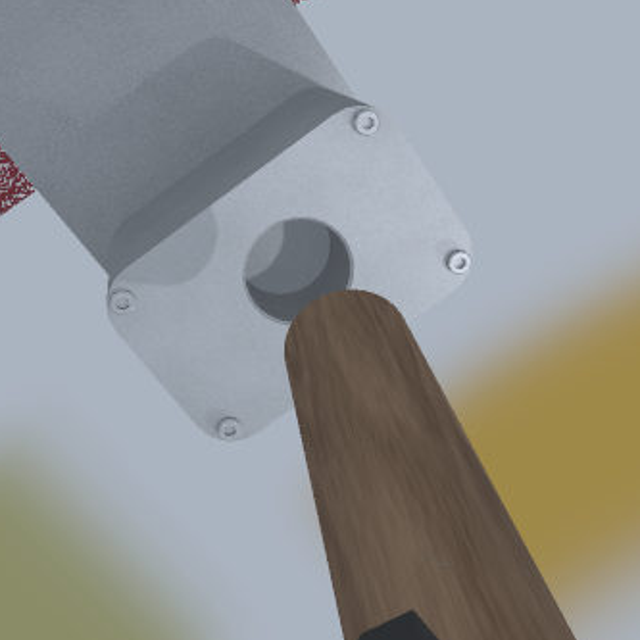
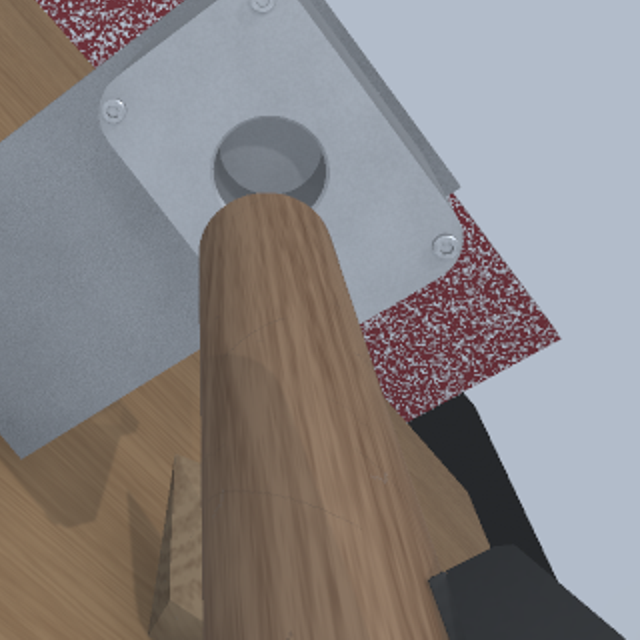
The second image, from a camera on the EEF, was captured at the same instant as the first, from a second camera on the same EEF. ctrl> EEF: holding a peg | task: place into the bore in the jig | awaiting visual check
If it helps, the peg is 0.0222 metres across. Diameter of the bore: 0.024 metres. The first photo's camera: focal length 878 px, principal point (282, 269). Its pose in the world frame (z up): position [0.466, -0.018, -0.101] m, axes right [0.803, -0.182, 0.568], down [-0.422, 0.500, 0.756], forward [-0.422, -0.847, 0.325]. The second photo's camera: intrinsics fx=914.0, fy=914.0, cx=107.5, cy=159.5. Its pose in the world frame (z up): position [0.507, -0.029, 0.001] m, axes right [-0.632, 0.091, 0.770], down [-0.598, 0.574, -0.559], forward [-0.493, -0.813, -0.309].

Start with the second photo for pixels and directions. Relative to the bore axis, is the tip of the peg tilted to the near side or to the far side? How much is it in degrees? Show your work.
If it were straight, the peg would be seen about 21° from end-on
It's seen about 26° from end-on
Its back end leans 26 - 21 = 5° to the far side, so its tip points to the near side
=> 5° to the near side
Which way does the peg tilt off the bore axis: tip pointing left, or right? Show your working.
Tip at (264, 248)
50 mm back along its center line: (294, 431)
If it were straight, that would be at (256, 404)
The difference has a component of 39.2 px right
At about 8.64 px/mm, that's 39.2 / 8.64 = 4.5 mm
Its back end leans asin(4.5 / 50) = 5° that way, so its tip points left
=> left
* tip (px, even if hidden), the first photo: (345, 343)
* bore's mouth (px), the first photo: (298, 272)
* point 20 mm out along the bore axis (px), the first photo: (317, 300)
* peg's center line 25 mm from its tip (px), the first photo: (372, 417)
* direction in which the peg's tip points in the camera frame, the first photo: [-0.10, -0.37, 0.93]
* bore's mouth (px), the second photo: (269, 173)
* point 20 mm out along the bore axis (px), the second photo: (267, 202)
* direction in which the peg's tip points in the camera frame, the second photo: [0.09, -0.34, 0.94]
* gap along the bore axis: 44.4 mm
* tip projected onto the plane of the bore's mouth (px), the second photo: (267, 173)
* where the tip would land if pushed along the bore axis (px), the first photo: (298, 271)
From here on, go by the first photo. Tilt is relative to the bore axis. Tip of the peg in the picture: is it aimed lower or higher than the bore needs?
higher
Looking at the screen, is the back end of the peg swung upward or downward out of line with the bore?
downward
